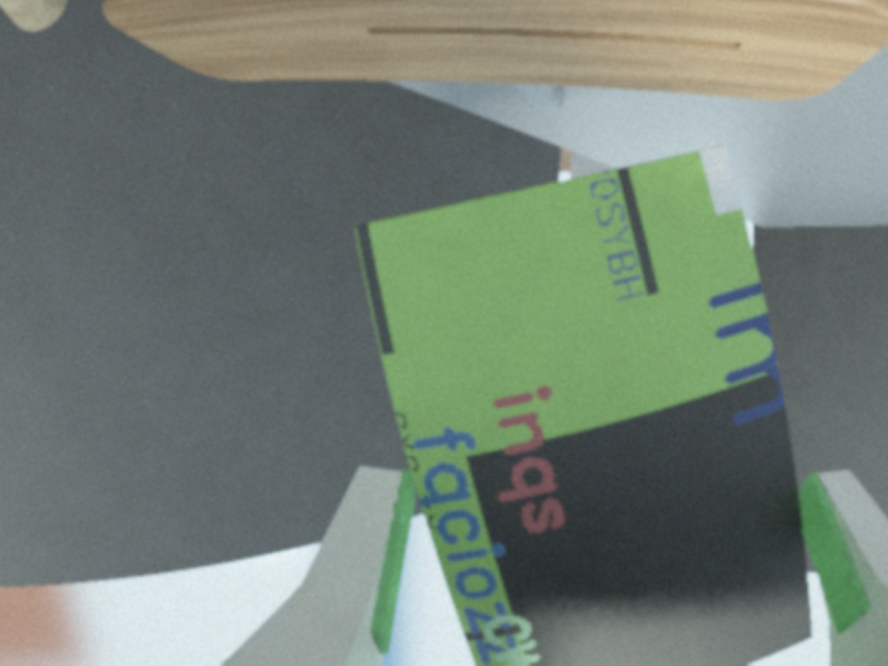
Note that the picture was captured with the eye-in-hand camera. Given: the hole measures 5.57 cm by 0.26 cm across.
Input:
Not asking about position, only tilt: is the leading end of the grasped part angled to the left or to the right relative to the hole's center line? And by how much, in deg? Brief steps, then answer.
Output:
Leading end at (545, 184)
50 mm back along its center line: (624, 523)
If it were straight, that would be at (518, 530)
The difference has a component of 104.1 px to the right
At about 7.02 px/mm, that's 104.1 / 7.02 = 14.8 mm
Its rear end leans asin(14.8 / 50) = 17° that way, so its leading end points to the left
So: 17° left
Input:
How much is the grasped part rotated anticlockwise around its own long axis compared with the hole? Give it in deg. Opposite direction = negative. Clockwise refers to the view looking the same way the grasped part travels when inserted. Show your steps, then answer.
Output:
Across its leading end, its midline runs from (364, 224) to (715, 147)
Matched to the hole, that would run from (371, 226) to (721, 141)
So it's rolled about 7° clockwise
So: -7
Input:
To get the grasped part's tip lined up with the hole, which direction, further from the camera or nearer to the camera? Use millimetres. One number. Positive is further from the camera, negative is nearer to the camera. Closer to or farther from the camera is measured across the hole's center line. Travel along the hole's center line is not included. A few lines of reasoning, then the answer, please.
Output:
Leading end at (545, 184), hole at (549, 33)
Gap along the axis ≈ 21.7 mm
Pushed straight in, it lands at (555, 38)
Its miss has a component of 4.7 px further from the camera
Scale that way ≈ 2.74 px/mm
Offset = 4.7 / 2.74 = 1.7 mm
So: -1.7
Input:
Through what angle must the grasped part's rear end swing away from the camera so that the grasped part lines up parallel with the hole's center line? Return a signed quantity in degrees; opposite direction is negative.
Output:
1
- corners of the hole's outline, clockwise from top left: (364, 27), (742, 43), (737, 49), (370, 34)
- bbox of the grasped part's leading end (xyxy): [364, 146, 716, 224]
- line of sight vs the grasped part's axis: 81°
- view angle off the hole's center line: 66°
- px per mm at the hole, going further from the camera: 2.8
